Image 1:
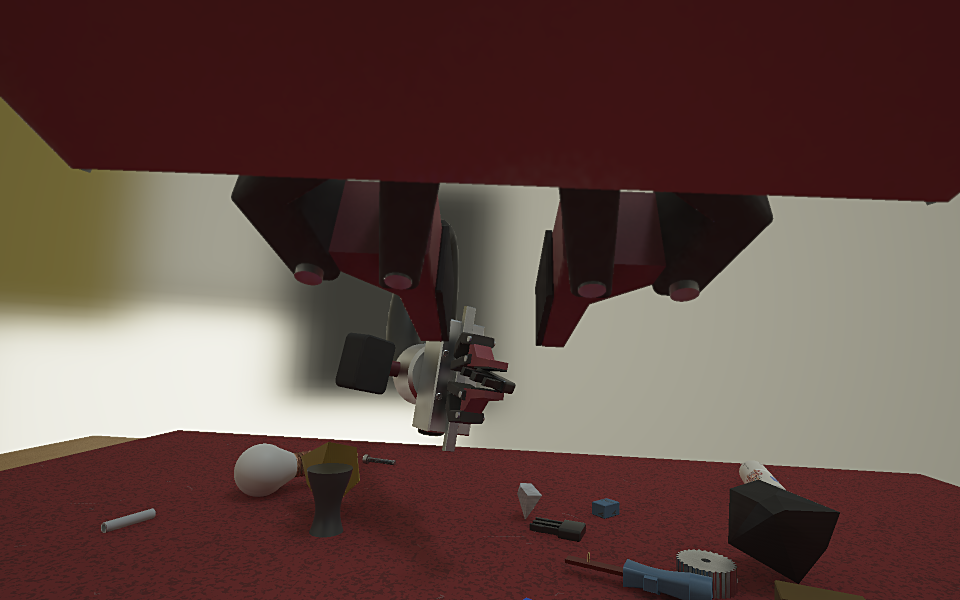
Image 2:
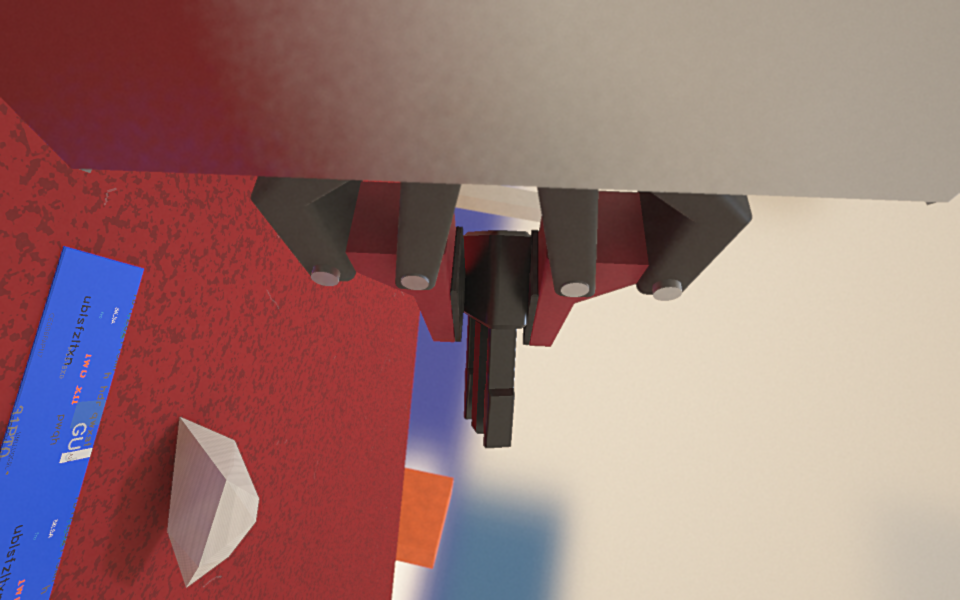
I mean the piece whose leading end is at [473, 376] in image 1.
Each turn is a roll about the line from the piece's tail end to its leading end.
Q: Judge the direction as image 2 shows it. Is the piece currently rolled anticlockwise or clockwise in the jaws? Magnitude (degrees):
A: 17.1 deg anticlockwise

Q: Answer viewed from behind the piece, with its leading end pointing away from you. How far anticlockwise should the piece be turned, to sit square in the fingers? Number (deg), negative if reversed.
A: -17.1

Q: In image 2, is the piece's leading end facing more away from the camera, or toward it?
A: Away
